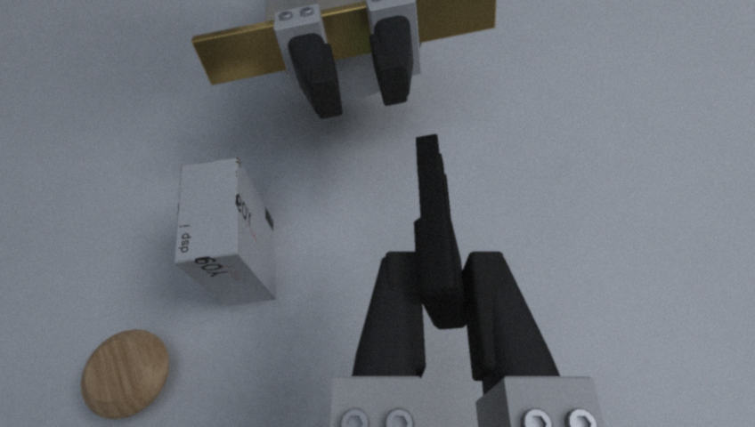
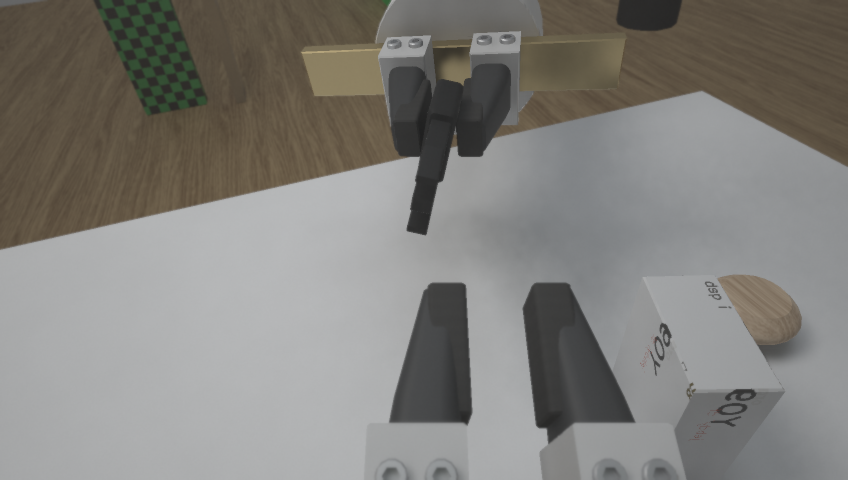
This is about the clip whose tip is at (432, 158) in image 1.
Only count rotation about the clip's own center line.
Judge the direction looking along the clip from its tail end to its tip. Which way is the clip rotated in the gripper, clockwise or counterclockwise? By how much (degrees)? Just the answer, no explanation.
15° counterclockwise
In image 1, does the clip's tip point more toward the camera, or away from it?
away
